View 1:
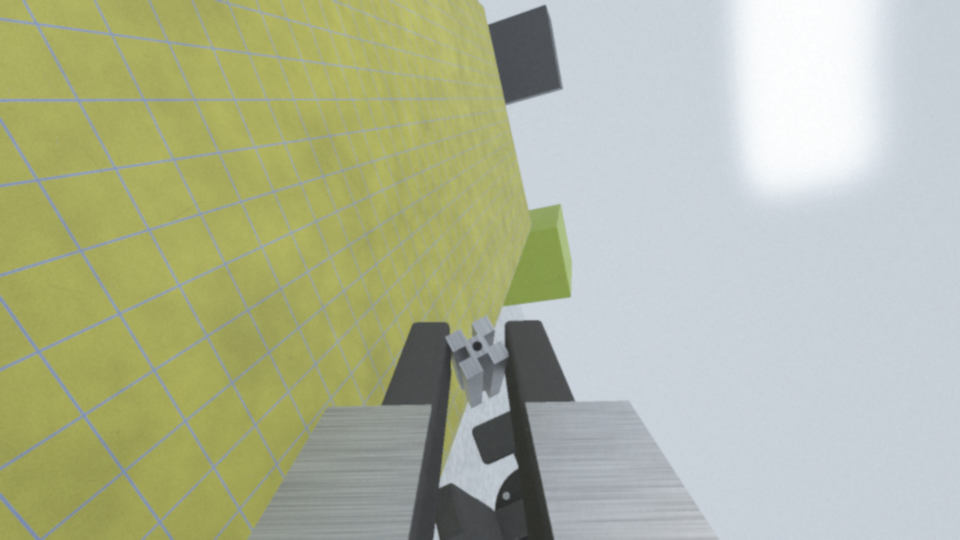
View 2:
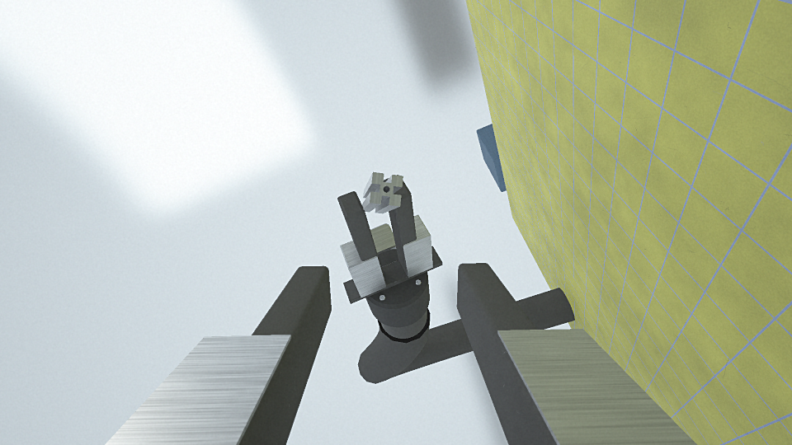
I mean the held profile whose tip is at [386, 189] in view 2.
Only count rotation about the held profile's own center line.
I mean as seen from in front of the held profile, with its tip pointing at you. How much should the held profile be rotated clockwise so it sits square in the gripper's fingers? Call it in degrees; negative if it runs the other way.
-28
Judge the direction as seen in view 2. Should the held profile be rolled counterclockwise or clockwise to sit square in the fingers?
counterclockwise
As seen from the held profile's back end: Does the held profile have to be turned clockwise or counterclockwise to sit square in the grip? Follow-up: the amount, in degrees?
28 degrees clockwise
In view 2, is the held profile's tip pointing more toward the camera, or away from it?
toward
